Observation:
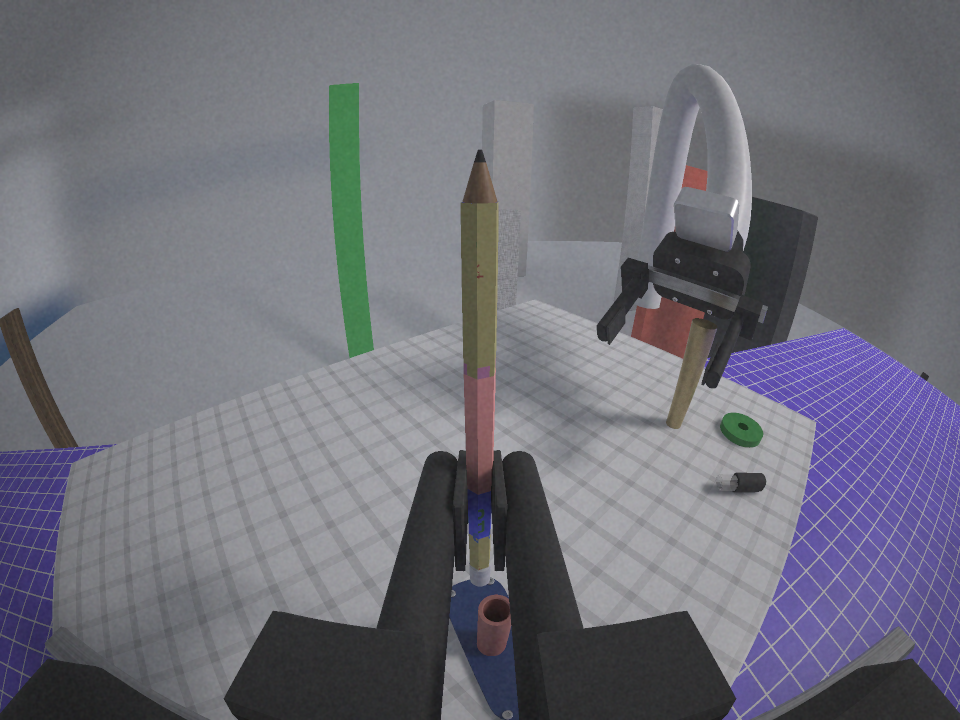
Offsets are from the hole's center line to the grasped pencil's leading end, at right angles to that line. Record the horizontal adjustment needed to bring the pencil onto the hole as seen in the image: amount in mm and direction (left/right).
7 mm right

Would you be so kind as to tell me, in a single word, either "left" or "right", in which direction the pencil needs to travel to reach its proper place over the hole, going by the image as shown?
right

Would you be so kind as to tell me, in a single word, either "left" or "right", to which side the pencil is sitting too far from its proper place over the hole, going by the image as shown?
left

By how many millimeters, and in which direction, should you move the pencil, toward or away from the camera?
3 mm toward the camera

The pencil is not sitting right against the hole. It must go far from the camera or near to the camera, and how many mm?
Near to the camera, by 3 mm.
